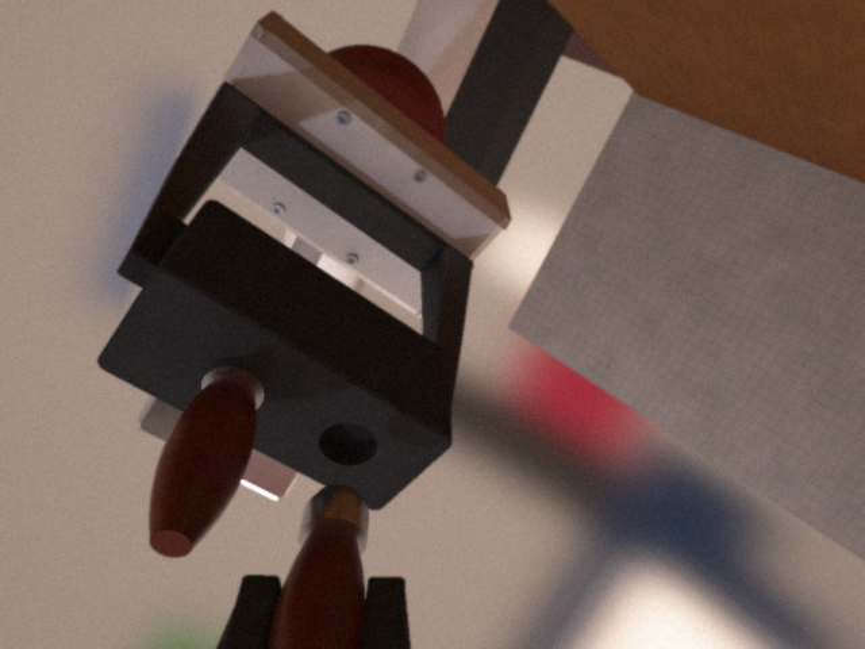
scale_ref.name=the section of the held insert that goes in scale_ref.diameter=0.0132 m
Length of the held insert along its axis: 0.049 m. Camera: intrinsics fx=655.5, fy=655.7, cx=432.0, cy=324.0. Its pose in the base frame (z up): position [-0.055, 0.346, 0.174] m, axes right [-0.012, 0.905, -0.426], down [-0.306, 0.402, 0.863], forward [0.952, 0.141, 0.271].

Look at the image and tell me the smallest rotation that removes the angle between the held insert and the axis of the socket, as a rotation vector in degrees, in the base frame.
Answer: [0, 0, 0]
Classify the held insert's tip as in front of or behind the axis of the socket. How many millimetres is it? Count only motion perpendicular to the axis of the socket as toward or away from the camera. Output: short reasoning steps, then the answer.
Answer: Leading end at (338, 500), socket at (348, 444)
Gap along the axis ≈ 19.2 mm
Pushed straight in, it lands at (349, 435)
Its miss has a component of 9.1 px toward the viewer
Scale that way ≈ 3.17 px/mm
Offset = 9.1 / 3.17 = 2.9 mm
Answer: 2.9 mm in front
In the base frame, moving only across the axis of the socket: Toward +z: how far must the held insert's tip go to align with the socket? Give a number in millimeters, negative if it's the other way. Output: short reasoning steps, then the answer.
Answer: Move to the right ≈ 0.1 mm, along [0.03, 0.97, -0.26]
Move away from the viewer ≈ 2.9 mm, along [0.27, 0.24, 0.93]
z: 0.1 × -0.26 + 2.9 × 0.93 = 2.7 mm
Answer: 2.7
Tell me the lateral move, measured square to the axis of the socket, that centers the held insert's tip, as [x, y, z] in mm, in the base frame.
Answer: [0.8, 0.7, 2.7]
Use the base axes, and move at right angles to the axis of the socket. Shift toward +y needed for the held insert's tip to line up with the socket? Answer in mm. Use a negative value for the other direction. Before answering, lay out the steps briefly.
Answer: Move to the right ≈ 0.1 mm, along [0.03, 0.97, -0.26]
Move away from the viewer ≈ 2.9 mm, along [0.27, 0.24, 0.93]
y: 0.1 × 0.97 + 2.9 × 0.24 = 0.8 mm
Answer: 0.8
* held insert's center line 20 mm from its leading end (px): (325, 586)
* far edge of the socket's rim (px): (344, 465)
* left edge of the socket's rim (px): (318, 440)
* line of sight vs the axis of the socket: 44 degrees
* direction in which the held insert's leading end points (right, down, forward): [0.00, -0.55, 0.83]
